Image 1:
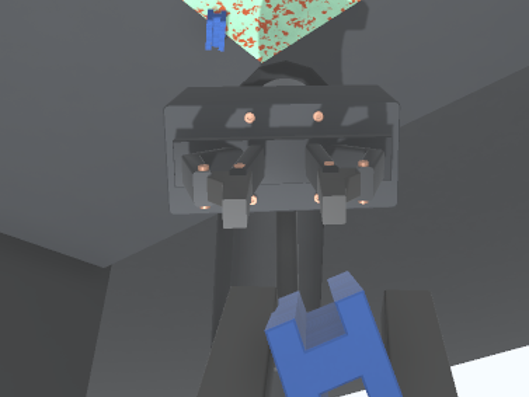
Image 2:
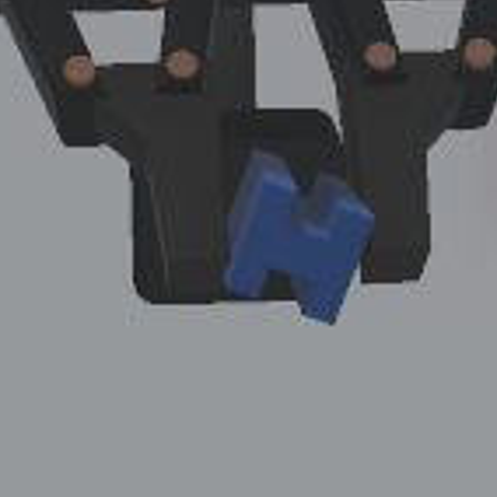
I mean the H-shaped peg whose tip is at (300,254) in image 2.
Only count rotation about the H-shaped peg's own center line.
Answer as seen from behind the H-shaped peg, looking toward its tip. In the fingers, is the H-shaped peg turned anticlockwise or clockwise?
anticlockwise

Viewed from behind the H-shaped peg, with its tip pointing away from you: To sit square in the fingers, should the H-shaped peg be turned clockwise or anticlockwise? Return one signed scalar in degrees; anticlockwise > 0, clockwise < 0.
-22

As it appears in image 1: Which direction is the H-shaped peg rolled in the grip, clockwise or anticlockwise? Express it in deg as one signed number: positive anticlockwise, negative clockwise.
22

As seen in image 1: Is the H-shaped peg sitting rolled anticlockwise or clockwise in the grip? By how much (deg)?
22 deg anticlockwise
